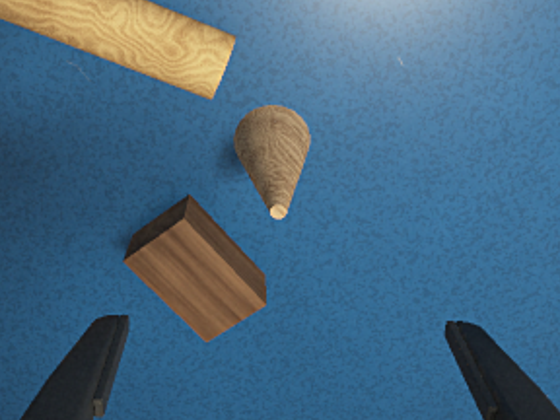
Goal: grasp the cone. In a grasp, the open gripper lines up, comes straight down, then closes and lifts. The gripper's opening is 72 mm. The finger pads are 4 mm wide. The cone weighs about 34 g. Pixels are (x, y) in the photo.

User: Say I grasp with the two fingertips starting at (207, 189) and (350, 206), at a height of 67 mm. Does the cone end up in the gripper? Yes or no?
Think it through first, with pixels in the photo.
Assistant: Way in: clear.
The fingers overlap it by 14 mm from their tips.
Width at the pads: 14 mm
Once gripped, the pads press on it about 15° from head-on.
Weight: about 34 g
Center of mass: (273, 158), 1 mm horizontally from the middle of where it's gripped
The pads can hold that.
Answer: Yes
